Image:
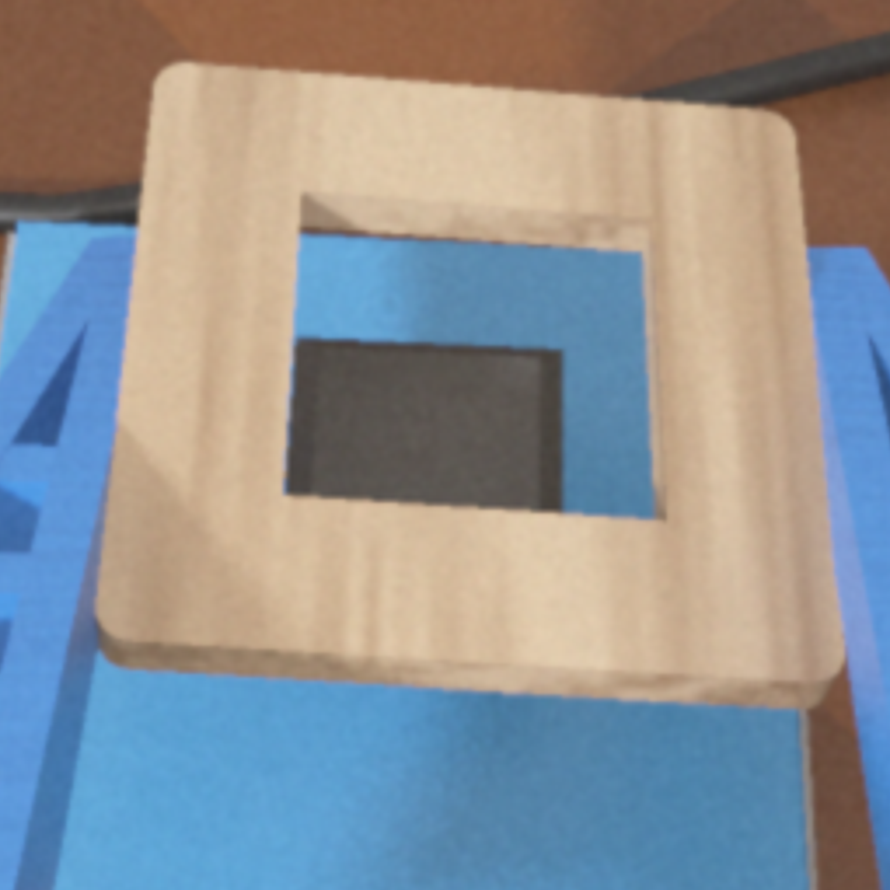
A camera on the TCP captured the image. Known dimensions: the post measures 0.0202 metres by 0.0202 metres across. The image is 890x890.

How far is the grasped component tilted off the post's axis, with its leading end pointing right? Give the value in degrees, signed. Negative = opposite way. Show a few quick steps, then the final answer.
Leading end at (470, 383)
10 mm back along its center line: (487, 297)
If it were straight, that would be at (478, 307)
The difference has a component of 8.3 px right
At about 15.29 px/mm, that's 8.3 / 15.29 = 0.5 mm
Its rear end leans asin(0.5 / 10) = 3° that way, so its leading end points left
Answer: -3
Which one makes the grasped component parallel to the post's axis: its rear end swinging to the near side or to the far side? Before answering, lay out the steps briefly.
If it were straight, the grasped component would be seen about 29° from end-on
It's seen about 35° from end-on
Its rear end leans 35 - 29 = 6° to the far side, so its leading end points to the near side
Answer: near side
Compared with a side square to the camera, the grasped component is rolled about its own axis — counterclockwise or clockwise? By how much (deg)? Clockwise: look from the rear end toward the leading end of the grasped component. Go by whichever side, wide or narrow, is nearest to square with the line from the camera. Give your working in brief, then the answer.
Across its leading end, its midline runs from (127, 358) to (804, 406)
Square to the camera, that would run from (136, 313) to (804, 452)
So it's rolled about 9° counterclockwise
Answer: counterclockwise, 9°
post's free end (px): (426, 450)
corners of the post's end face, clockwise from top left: (320, 347), (539, 357), (538, 557), (307, 547)
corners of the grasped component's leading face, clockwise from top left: (156, 97), (780, 147), (833, 713), (92, 670)
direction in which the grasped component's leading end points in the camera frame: [-0.12, 0.61, 0.78]
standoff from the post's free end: 9.3 mm
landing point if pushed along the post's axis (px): (463, 446)
